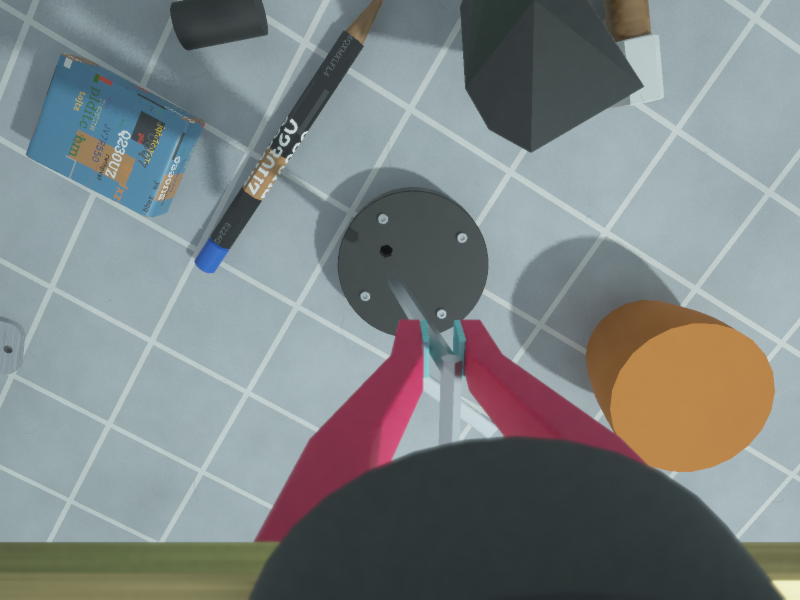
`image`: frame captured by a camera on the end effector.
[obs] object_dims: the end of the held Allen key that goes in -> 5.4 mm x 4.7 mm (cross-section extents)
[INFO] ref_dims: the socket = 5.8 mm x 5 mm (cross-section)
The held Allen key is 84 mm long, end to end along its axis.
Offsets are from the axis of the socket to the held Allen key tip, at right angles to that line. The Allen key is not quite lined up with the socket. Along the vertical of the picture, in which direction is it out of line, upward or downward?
Downward
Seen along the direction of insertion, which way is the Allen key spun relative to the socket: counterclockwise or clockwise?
It's spun counterclockwise.
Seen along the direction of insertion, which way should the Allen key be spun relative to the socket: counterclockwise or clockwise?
It should be spun clockwise.
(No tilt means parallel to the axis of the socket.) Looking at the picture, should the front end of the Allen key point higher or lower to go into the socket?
lower
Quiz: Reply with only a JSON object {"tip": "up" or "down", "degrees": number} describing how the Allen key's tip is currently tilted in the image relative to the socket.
{"tip": "up", "degrees": 3}
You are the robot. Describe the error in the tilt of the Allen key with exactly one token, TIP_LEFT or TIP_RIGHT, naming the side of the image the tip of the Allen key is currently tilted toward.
TIP_LEFT
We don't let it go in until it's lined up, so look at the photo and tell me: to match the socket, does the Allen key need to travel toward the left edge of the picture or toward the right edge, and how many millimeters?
Toward the left edge, 3.1 mm
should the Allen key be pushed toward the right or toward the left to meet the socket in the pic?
toward the left
